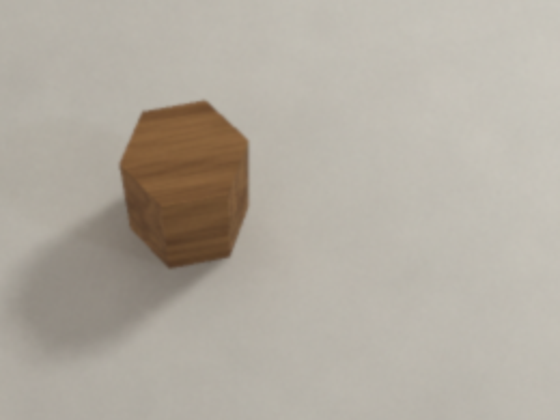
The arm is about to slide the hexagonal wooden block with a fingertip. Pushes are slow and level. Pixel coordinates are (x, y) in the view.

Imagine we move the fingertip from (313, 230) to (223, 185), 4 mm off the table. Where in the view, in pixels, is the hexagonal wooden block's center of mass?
(187, 186)

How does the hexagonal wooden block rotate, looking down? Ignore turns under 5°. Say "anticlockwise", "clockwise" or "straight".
anticlockwise
